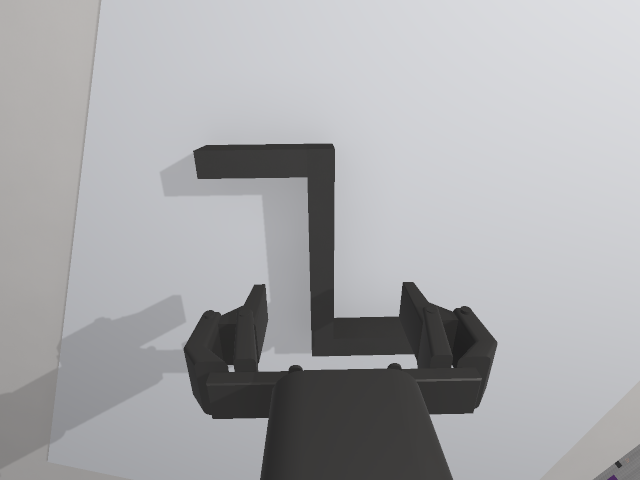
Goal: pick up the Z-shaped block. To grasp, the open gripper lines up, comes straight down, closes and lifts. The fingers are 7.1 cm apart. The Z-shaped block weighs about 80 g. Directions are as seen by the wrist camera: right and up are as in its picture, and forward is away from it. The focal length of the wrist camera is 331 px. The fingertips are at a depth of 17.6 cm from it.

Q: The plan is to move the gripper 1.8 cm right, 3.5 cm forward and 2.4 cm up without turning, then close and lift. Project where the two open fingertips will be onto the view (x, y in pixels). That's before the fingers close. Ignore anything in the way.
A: [303, 254] and [415, 253]

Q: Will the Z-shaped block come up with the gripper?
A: Yes.
